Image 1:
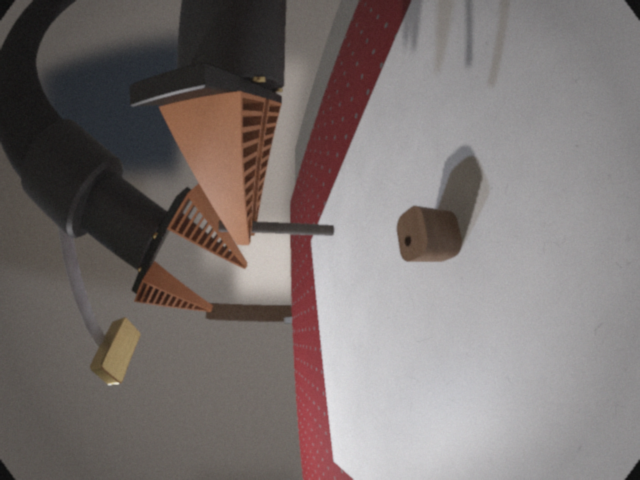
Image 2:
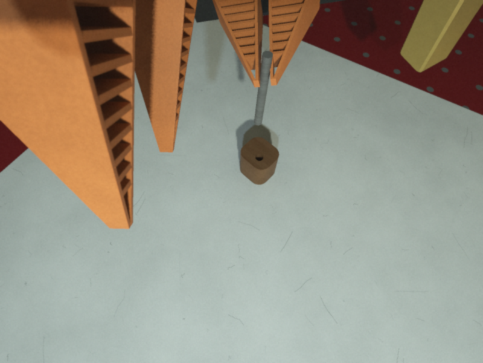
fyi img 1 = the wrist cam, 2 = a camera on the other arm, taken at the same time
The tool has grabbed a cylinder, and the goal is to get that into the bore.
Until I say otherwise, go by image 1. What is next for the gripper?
Shift the cylinder 3.0 mm toward the bottom of the picture and 3.4 mm to the near side. Then slide it straight in.
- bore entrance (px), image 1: (407, 240)
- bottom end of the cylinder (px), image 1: (332, 230)
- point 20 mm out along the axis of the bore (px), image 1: (376, 238)
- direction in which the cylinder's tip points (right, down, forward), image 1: [0.96, 0.03, 0.27]
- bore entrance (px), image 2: (259, 157)
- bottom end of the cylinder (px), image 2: (257, 122)
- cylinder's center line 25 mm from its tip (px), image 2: (261, 95)
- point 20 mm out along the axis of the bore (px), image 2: (261, 143)
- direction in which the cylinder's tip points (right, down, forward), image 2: [-0.04, 0.45, 0.89]
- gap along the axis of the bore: 43.1 mm
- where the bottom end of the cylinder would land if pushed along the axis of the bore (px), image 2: (253, 156)
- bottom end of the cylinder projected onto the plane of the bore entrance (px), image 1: (404, 235)
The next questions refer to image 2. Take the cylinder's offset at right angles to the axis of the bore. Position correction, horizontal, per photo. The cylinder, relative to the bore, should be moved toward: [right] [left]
Right
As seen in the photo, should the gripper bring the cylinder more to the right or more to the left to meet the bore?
It should bring it more to the right.
